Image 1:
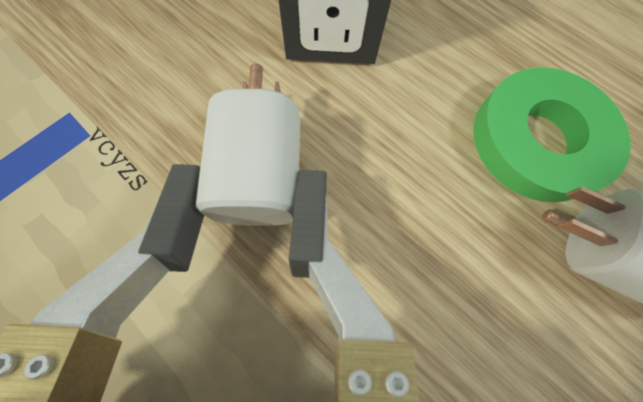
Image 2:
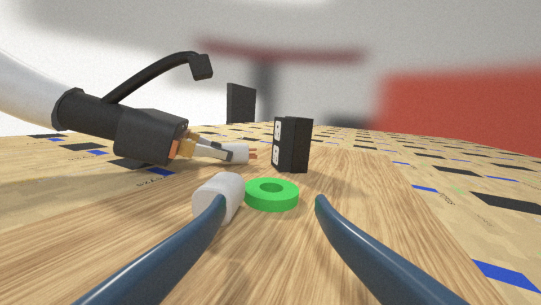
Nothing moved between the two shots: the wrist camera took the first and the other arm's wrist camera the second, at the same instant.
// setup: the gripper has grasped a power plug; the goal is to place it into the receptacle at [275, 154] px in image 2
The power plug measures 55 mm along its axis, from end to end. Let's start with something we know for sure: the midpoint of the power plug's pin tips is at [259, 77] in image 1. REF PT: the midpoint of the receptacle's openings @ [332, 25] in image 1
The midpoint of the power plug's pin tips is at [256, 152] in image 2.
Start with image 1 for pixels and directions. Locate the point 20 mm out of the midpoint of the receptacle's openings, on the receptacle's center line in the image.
[330, 66]
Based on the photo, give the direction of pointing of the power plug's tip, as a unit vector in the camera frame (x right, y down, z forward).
[0.00, -0.96, 0.28]
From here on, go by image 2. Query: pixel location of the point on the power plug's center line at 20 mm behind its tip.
[244, 153]
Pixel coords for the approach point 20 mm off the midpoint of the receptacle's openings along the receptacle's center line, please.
[262, 154]
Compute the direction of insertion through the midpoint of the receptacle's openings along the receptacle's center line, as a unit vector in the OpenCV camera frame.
[0.96, 0.01, 0.29]
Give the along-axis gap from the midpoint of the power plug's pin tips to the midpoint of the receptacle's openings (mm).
24.0
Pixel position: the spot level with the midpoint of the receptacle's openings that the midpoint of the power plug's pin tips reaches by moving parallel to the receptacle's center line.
[270, 152]
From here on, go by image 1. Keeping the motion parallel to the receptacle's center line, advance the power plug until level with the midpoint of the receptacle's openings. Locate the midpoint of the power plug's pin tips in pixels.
[266, 28]
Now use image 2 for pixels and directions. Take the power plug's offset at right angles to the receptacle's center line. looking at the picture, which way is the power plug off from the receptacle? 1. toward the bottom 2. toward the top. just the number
2
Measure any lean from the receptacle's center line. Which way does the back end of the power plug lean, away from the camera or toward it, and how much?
Toward the camera, 2.0 degrees.
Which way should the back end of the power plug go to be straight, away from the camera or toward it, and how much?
Away from the camera, 2.0 degrees.
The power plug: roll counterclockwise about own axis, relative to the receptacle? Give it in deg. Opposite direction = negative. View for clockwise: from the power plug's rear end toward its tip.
+0.9
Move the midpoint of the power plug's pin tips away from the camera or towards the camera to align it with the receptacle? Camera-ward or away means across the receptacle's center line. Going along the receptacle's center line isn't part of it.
towards
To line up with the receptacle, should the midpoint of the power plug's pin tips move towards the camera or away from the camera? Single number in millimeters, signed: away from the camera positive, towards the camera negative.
-27.0
